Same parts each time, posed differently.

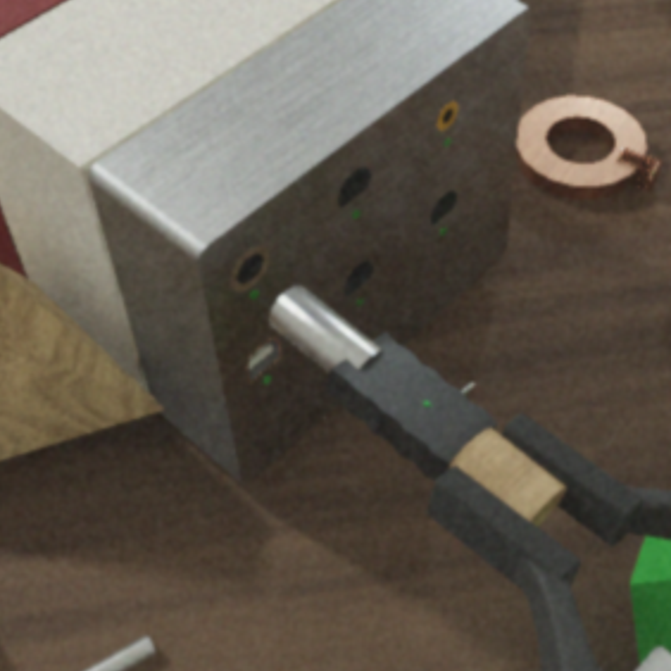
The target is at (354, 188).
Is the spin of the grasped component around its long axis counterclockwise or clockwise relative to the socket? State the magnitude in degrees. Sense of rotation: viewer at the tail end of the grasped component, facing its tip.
clockwise, 15.4 degrees

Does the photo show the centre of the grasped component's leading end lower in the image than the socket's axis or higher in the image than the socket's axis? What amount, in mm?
lower, 26.1 mm

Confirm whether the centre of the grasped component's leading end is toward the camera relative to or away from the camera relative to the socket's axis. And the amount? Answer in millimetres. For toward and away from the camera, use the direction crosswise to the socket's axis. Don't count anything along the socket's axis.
toward, 16.1 mm

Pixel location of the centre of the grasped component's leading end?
(286, 305)

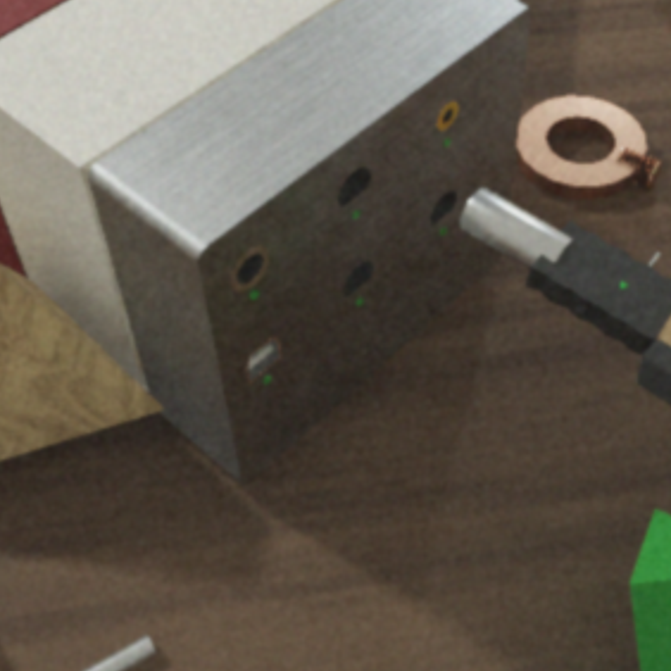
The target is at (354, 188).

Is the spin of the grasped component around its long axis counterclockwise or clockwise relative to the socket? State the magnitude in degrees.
clockwise, 1.0 degrees

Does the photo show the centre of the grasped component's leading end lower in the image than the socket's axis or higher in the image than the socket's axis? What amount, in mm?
higher, 9.4 mm

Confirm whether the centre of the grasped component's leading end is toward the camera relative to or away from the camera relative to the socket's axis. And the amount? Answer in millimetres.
away, 5.8 mm

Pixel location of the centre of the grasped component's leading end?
(472, 207)

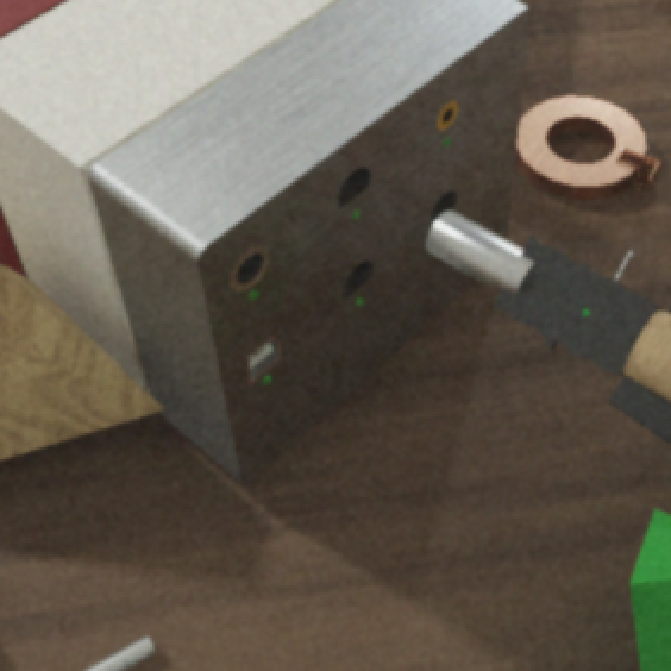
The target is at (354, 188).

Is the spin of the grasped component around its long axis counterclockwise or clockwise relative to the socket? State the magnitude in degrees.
counterclockwise, 39.4 degrees

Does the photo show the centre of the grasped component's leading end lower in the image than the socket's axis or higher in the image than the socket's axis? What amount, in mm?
higher, 2.1 mm

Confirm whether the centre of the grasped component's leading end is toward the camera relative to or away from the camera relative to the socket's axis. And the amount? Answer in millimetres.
toward, 1.5 mm

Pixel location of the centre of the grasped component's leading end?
(439, 231)

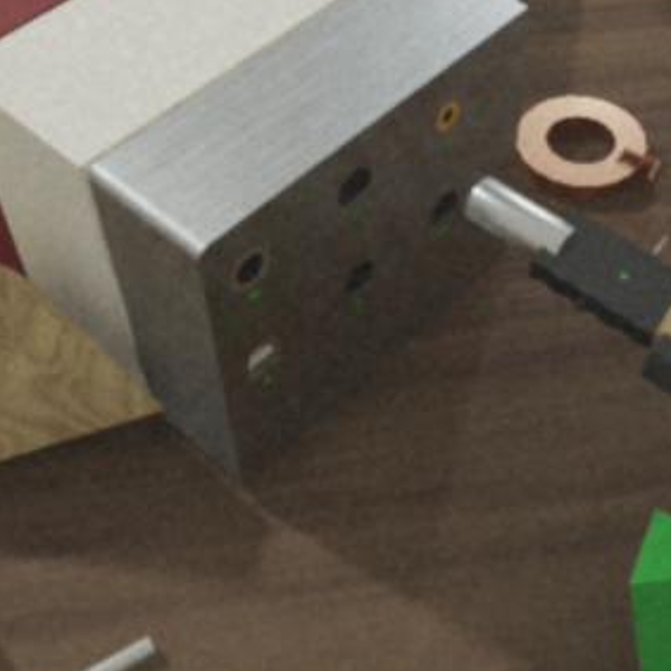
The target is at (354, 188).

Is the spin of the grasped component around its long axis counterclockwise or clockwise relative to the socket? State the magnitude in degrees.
counterclockwise, 9.3 degrees

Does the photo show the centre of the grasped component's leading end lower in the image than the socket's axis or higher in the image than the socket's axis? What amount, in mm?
higher, 11.9 mm

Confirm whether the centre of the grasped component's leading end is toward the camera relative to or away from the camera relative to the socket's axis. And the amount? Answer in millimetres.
away, 6.4 mm

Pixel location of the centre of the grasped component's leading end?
(477, 196)

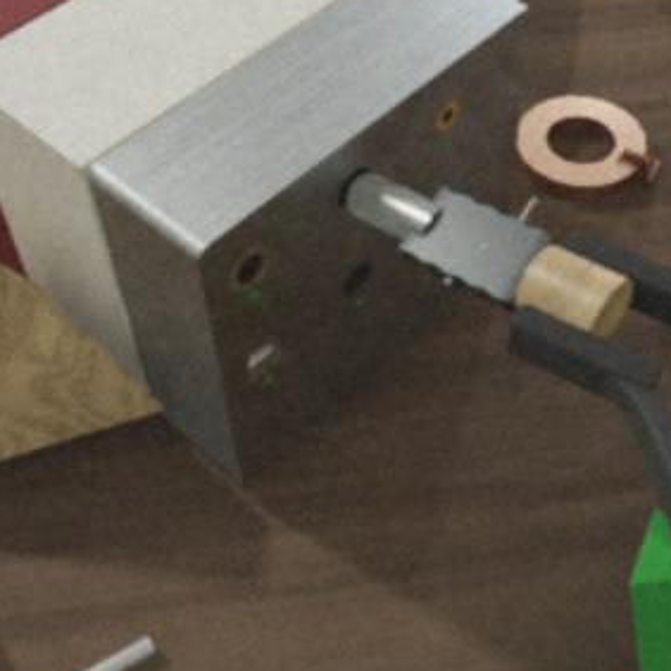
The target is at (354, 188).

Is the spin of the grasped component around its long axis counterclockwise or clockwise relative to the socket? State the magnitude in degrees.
counterclockwise, 22.6 degrees

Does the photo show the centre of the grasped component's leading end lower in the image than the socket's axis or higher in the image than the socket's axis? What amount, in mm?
lower, 0.1 mm

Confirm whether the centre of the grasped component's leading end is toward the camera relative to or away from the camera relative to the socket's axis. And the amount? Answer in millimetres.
toward, 0.1 mm

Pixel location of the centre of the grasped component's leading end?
(362, 194)

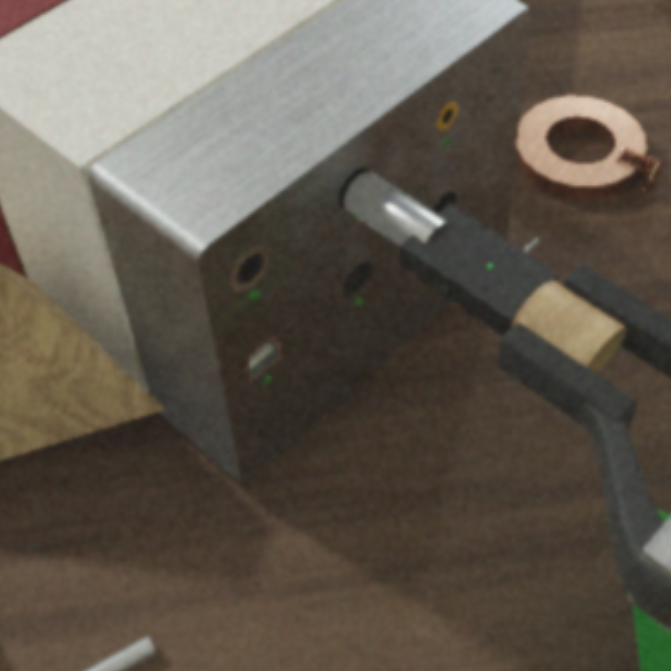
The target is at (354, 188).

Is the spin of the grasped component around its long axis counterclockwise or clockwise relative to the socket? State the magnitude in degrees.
0.0 degrees

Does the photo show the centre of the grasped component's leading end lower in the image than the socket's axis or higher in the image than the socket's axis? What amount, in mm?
0.0 mm

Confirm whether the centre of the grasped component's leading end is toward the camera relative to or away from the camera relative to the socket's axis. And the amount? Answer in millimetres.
0.0 mm

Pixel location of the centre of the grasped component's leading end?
(359, 191)

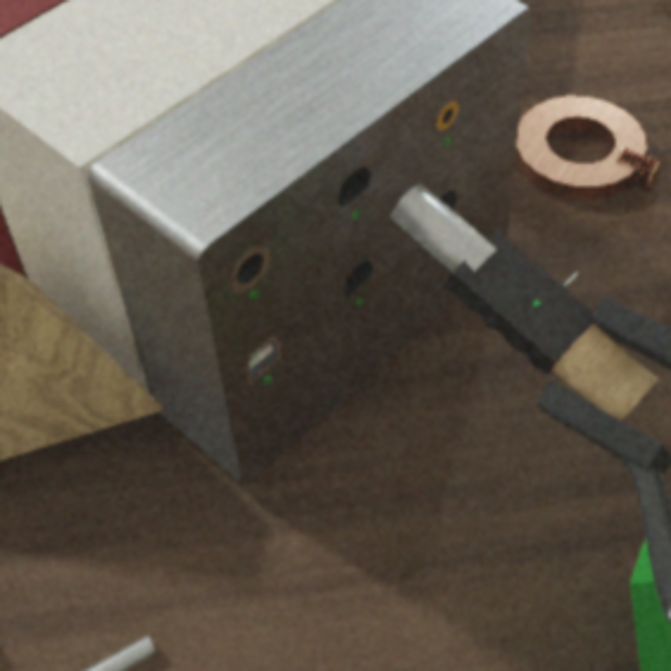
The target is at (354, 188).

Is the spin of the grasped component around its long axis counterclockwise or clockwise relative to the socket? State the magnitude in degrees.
counterclockwise, 0.4 degrees

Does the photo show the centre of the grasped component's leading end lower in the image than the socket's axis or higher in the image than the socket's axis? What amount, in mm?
higher, 3.5 mm

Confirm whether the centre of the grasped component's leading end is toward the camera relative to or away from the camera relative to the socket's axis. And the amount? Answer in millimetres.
away, 5.0 mm

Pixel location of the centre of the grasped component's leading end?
(406, 201)

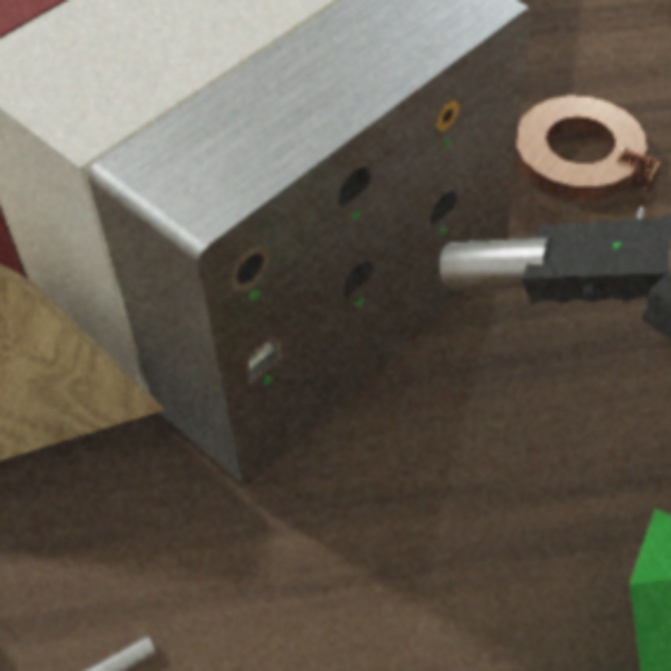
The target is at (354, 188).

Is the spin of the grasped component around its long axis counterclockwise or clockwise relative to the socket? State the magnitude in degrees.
counterclockwise, 1.4 degrees

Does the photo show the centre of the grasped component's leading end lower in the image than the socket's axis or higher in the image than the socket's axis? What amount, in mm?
lower, 2.5 mm

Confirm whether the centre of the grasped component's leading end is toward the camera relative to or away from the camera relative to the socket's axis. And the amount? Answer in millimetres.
toward, 1.0 mm

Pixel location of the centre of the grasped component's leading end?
(450, 267)
